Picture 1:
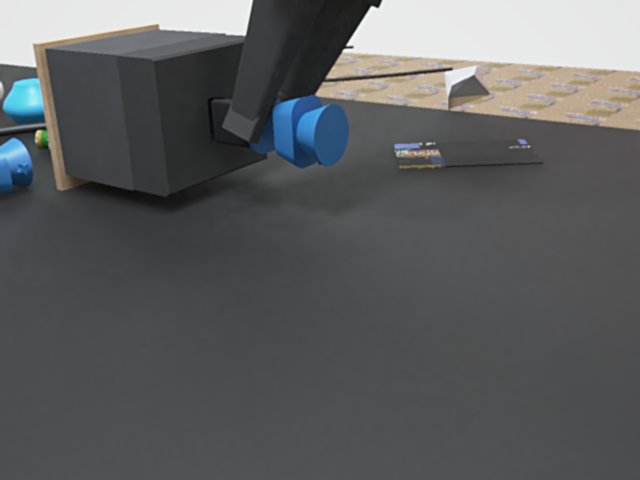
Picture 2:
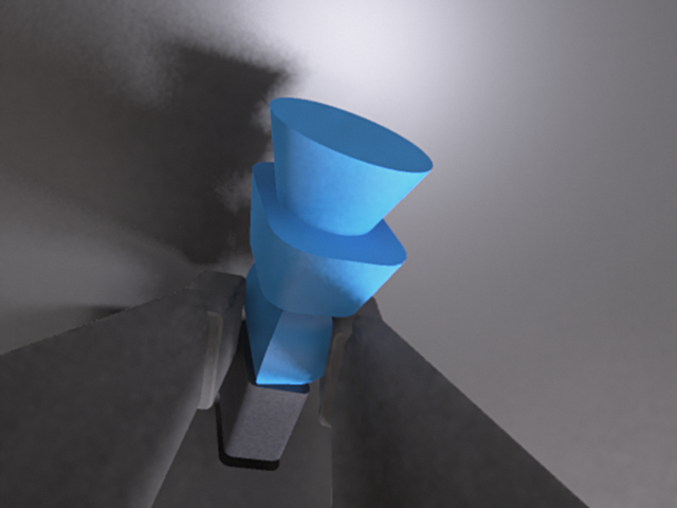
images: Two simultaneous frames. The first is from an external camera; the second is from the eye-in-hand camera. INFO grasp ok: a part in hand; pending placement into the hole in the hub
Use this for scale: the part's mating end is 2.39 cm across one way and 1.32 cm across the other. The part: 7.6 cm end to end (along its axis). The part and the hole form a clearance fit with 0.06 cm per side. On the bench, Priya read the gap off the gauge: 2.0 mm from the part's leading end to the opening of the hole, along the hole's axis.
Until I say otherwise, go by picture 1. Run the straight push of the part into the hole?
Yes. It's lined up and straight, so push it straight in.
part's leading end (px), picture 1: [220, 119]
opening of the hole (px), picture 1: [218, 118]
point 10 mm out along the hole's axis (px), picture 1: [231, 120]
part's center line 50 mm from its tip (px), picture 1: [291, 129]
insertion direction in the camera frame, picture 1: [-0.80, -0.19, 0.57]
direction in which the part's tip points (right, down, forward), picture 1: [-0.80, -0.19, 0.57]
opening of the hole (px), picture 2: [245, 425]
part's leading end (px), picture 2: [247, 420]
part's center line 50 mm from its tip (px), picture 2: [307, 254]
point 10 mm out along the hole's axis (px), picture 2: [255, 398]
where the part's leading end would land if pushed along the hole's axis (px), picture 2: [245, 425]
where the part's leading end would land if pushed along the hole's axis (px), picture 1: [218, 118]
